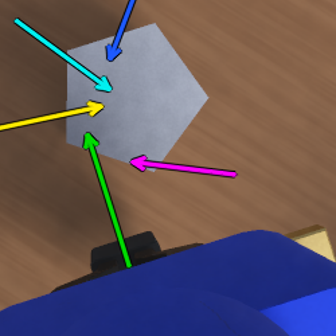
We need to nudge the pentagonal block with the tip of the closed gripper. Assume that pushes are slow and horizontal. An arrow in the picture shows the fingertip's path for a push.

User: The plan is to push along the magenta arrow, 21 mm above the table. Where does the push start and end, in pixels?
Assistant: From (234, 174) to (133, 162)

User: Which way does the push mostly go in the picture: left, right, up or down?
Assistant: left

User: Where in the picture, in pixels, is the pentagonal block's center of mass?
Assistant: (127, 100)

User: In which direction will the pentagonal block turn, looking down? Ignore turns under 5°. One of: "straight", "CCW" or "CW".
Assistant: CW
